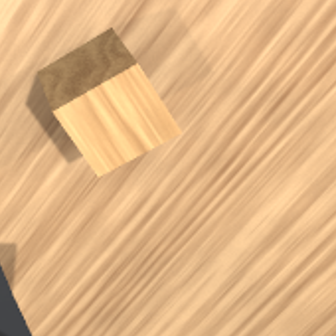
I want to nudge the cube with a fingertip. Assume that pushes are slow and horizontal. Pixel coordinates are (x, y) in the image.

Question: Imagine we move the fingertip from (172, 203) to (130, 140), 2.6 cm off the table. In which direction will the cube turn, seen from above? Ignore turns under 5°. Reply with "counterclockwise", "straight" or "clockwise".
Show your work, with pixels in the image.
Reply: In the image, it goes mostly up.
The center of mass is at (105, 100). Projected to the push's height, it's at (113, 114).
The push's line passes through the center of mass.
Pushing up, through the center of mass, slides it with almost no turn.
Answer: straight
